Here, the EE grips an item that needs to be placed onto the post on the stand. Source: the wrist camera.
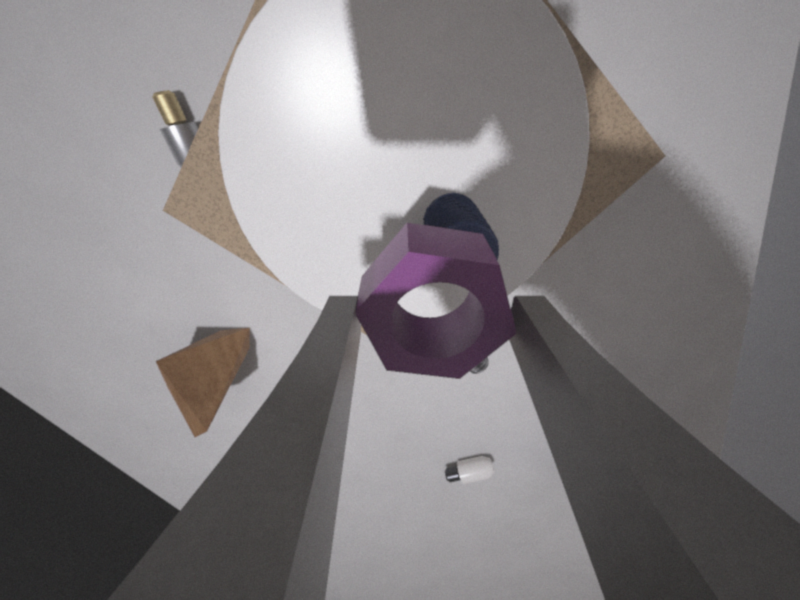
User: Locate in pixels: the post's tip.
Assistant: (464, 256)

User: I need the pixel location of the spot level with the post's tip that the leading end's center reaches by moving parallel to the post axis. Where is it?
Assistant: (429, 270)

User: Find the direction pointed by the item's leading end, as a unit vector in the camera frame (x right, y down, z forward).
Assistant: [0.00, -0.54, 0.84]

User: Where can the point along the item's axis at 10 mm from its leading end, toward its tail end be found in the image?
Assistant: (434, 306)

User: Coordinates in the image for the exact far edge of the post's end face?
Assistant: (470, 283)

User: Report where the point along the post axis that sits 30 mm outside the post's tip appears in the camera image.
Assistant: (488, 319)

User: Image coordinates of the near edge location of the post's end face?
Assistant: (458, 226)

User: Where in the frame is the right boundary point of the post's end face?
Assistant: (497, 247)

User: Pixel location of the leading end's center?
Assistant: (431, 285)

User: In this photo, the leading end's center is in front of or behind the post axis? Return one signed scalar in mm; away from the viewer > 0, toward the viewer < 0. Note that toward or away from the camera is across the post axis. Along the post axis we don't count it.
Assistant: 1.4

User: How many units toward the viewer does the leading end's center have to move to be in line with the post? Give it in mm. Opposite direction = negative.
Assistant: 1.4

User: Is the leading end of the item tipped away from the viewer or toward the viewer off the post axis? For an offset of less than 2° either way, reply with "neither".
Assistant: neither

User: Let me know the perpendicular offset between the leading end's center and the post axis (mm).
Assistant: 10.7
